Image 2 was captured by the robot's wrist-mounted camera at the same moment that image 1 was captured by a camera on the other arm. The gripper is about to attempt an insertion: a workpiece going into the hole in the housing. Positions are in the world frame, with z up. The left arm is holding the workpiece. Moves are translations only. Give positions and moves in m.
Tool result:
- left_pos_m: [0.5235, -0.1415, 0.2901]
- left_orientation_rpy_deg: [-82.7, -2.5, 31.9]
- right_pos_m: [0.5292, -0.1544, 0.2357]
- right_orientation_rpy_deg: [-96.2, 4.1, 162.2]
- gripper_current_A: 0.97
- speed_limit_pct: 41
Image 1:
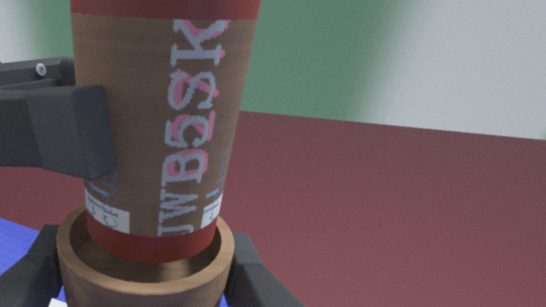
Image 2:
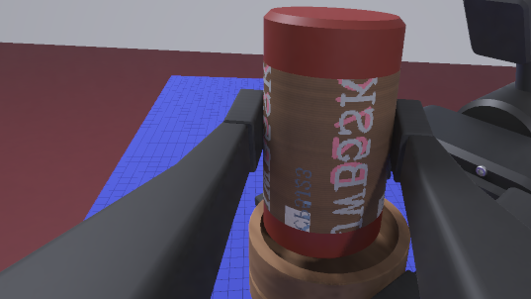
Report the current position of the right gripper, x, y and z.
[0.5292, -0.1544, 0.2357]
